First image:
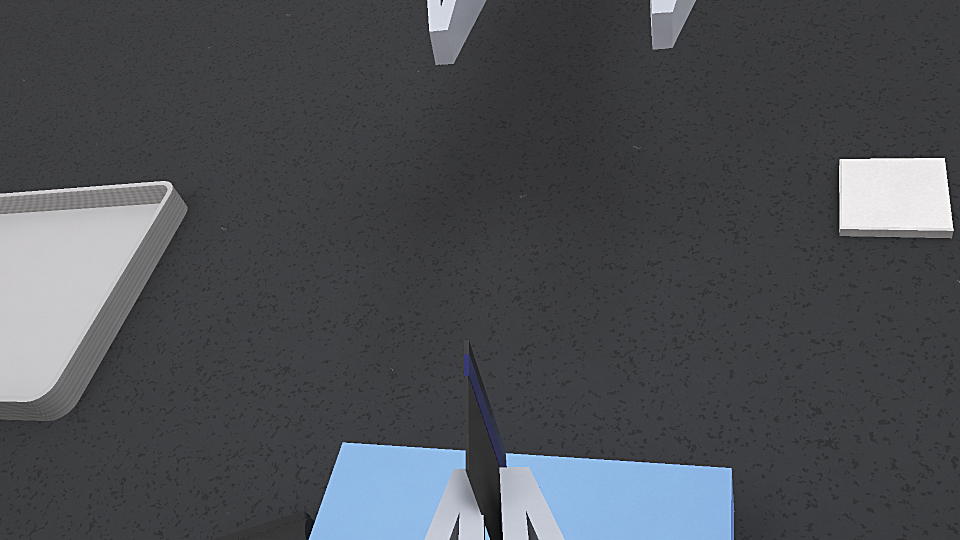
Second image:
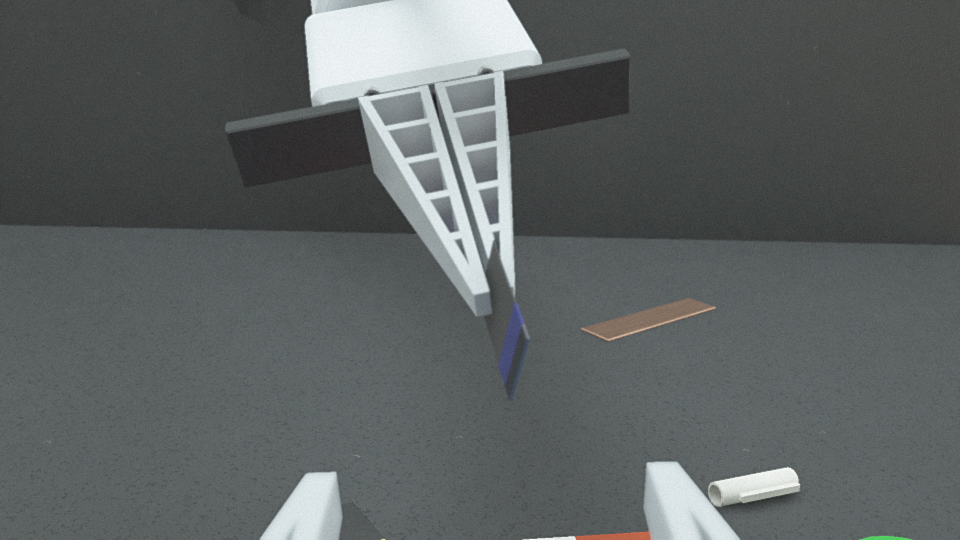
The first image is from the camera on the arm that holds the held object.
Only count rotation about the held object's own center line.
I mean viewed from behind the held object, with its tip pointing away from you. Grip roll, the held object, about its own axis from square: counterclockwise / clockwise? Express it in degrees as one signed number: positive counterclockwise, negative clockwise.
+14
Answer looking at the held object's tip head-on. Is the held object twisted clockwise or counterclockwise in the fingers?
clockwise
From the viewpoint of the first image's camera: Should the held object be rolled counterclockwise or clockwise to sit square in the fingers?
clockwise
